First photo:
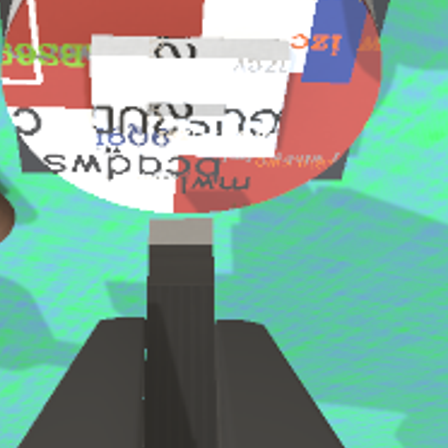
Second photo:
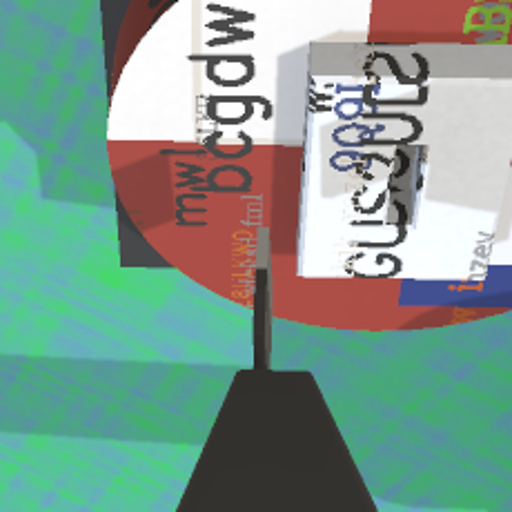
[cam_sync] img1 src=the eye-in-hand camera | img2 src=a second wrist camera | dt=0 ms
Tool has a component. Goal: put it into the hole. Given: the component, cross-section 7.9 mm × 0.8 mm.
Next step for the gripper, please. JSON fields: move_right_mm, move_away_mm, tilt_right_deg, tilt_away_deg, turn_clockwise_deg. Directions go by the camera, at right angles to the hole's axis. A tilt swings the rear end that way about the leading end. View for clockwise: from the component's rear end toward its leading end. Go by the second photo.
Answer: {"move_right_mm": 10.8, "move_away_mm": 1.1, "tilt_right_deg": 1, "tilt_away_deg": 0, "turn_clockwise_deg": 4}
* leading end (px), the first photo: (181, 220)
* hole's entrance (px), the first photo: (186, 111)
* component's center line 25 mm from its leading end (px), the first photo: (180, 401)
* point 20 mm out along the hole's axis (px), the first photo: (187, 242)
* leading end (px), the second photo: (265, 261)
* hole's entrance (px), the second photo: (404, 188)
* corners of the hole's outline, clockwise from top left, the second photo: (396, 147), (424, 147), (412, 227), (385, 227)
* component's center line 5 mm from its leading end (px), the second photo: (263, 313)
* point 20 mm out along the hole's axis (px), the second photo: (418, 396)
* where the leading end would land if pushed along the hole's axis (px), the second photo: (266, 184)
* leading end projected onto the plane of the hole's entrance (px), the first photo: (181, 173)
